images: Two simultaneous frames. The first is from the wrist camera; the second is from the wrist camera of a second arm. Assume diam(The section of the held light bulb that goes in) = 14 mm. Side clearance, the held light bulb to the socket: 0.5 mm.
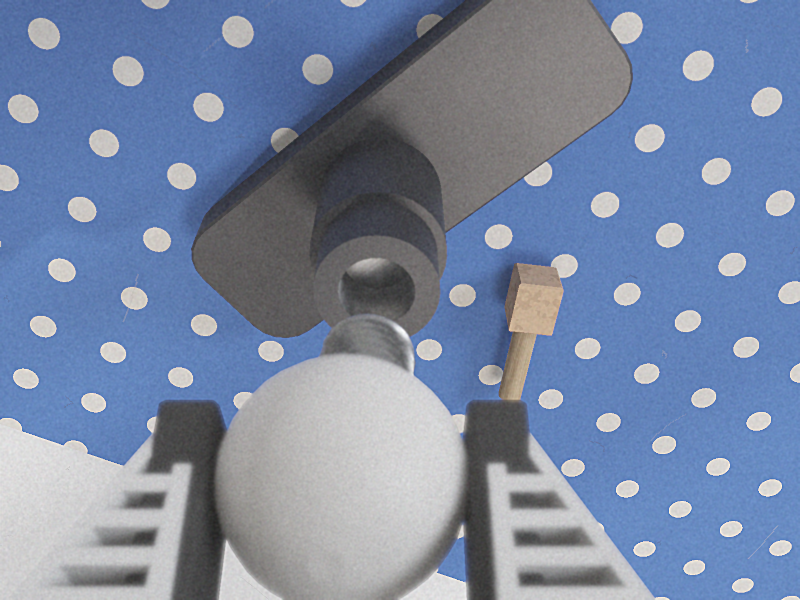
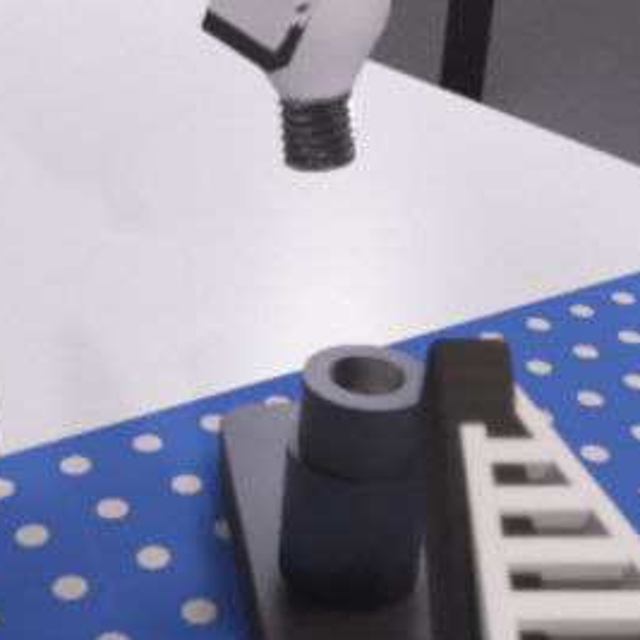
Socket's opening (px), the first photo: (376,292)
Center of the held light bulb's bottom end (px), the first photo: (369,354)
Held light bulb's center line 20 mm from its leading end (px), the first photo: (354,427)
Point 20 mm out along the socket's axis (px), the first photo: (374,351)
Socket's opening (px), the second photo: (366,374)
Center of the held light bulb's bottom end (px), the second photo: (319,160)
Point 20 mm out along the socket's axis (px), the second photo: (376,280)
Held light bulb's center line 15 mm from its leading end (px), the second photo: (314,81)
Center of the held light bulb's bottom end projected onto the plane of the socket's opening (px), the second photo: (304,354)
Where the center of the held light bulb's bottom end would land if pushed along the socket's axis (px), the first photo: (375,229)
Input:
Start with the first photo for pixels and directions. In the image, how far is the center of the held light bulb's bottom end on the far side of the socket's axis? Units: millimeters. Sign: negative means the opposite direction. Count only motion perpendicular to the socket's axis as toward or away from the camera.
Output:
-14
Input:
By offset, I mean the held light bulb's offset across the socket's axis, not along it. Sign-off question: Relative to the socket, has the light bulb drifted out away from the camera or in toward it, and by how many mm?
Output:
In toward the camera, 14 mm
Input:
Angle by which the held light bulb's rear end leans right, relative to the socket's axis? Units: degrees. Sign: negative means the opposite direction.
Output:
-4
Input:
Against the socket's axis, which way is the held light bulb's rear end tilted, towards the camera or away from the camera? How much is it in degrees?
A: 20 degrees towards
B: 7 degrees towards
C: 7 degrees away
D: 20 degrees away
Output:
B
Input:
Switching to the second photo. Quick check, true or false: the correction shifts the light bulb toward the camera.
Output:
True
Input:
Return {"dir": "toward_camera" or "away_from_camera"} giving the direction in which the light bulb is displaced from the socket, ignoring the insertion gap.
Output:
{"dir": "away_from_camera"}
